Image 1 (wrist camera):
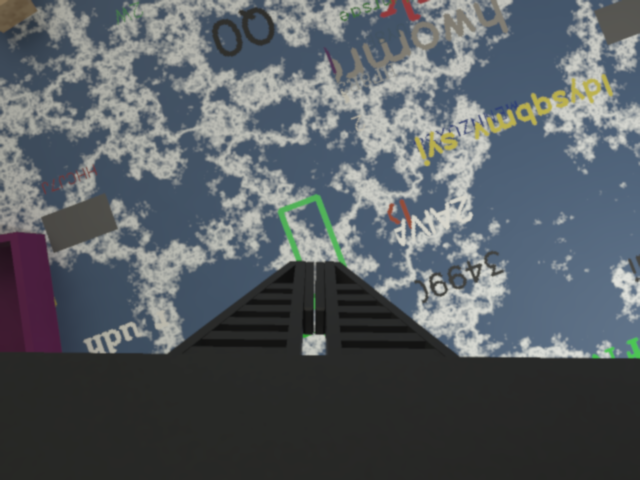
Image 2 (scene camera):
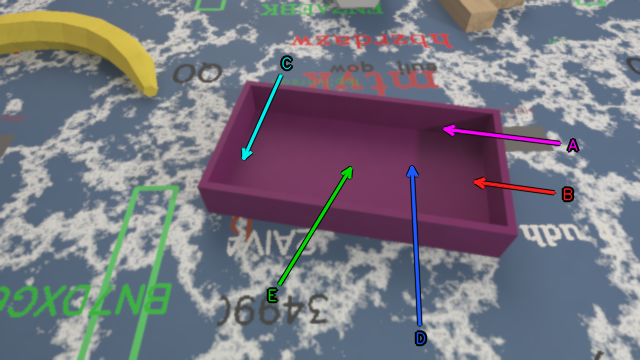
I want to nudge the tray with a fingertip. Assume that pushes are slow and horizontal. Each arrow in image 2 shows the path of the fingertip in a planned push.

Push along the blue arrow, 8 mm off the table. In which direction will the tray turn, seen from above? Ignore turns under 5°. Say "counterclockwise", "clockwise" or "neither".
counterclockwise
